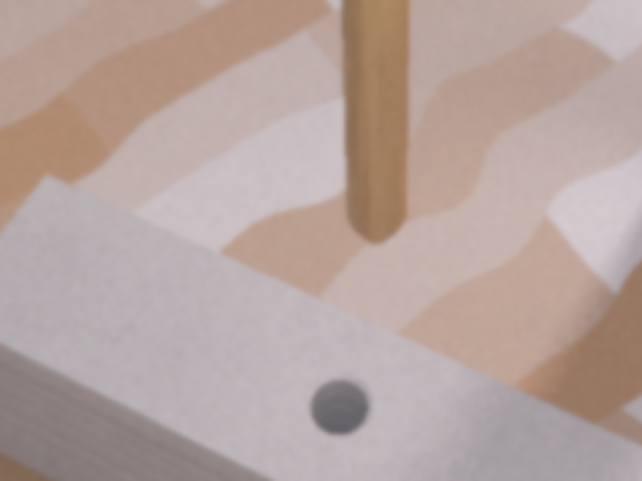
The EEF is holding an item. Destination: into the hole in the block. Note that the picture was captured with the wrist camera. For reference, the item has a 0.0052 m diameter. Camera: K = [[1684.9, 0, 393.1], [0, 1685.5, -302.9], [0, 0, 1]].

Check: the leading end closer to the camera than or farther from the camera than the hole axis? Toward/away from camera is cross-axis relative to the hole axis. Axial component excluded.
Farther

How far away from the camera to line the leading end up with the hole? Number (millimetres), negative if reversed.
-1.9
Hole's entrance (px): (339, 404)
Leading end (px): (376, 233)
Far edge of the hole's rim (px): (340, 377)
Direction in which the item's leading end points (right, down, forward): [0.00, 0.78, 0.63]
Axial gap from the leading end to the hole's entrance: 25.3 mm
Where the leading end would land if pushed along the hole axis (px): (371, 386)
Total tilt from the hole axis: 1°
